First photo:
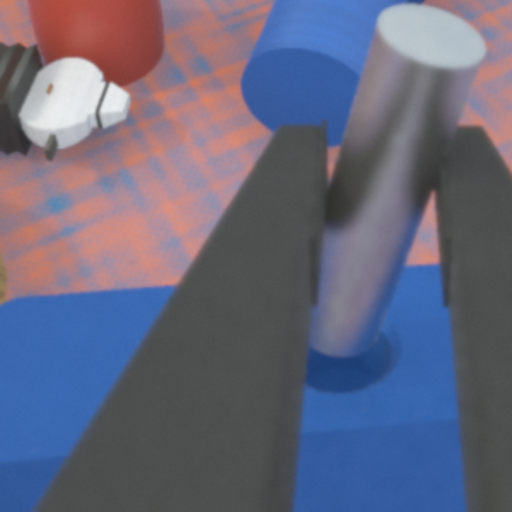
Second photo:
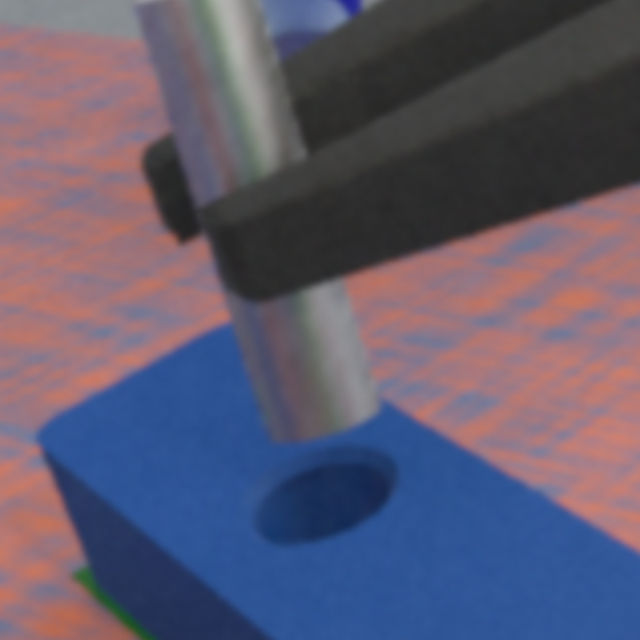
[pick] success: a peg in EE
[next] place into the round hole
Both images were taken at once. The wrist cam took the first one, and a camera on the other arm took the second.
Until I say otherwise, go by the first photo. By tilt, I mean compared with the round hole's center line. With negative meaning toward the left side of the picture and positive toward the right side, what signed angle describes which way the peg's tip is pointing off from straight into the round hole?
-13.8°

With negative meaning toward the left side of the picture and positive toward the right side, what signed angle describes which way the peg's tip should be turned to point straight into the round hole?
+13.8°

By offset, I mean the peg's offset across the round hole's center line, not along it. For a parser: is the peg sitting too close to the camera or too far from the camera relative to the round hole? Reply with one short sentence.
It is too close to the camera.

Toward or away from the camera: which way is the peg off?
Toward the camera

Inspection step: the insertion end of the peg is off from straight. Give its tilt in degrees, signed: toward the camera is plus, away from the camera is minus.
-6.6°

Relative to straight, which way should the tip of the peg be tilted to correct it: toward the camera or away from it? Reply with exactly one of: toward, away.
toward

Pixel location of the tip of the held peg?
(336, 319)

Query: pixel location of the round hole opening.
(339, 346)

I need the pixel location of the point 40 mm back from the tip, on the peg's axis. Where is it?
(409, 99)

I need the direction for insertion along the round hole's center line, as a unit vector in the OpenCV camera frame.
[0.01, 0.89, 0.45]

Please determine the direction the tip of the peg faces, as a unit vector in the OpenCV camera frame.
[-0.24, 0.81, 0.53]

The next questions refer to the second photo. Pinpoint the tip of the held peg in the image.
(323, 420)

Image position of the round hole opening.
(317, 494)

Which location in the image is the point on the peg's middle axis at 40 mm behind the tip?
(216, 69)

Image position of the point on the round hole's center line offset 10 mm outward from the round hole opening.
(291, 419)

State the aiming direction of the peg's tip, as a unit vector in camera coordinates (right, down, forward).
[0.30, 0.93, 0.19]

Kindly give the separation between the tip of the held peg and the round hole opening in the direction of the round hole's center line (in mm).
8.3 mm

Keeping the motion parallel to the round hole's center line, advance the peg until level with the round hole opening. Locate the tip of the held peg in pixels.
(344, 481)

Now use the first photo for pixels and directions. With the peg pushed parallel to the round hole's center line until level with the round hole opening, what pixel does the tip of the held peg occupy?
(337, 362)
